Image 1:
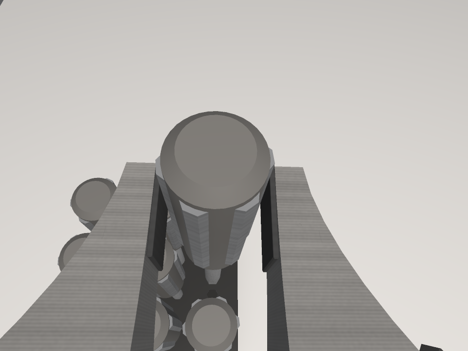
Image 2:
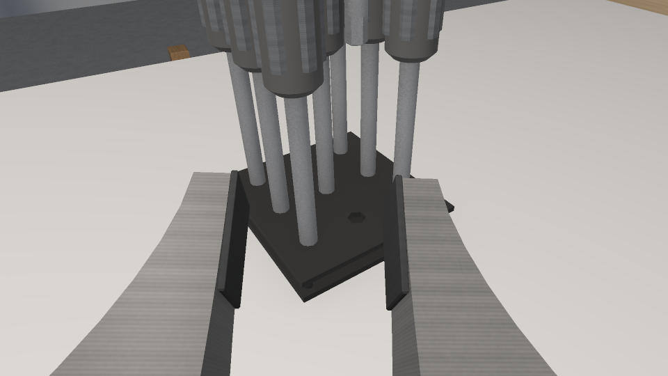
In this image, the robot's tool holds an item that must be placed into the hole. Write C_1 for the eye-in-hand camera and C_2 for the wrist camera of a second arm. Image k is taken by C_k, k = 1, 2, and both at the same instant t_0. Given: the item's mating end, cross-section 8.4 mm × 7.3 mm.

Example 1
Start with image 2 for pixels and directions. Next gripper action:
It's lined up and straight, so push it straight in.
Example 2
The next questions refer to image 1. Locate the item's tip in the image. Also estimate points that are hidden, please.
x=212, y=277
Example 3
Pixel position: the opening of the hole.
x=212, y=294
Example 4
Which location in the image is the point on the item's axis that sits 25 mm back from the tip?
x=212, y=270
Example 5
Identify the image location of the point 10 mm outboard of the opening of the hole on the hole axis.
x=212, y=292
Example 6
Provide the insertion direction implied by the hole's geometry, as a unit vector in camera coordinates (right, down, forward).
[-0.06, 0.42, 0.91]
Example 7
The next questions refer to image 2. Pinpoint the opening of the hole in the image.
x=356, y=217
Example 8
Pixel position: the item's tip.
x=356, y=42
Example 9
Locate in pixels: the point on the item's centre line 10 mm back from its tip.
x=356, y=14
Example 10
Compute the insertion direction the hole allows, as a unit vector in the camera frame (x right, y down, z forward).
[0.02, 0.80, 0.61]
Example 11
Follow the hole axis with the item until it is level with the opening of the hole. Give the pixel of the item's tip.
x=356, y=217
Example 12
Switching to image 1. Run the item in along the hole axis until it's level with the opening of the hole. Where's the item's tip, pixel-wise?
x=212, y=294
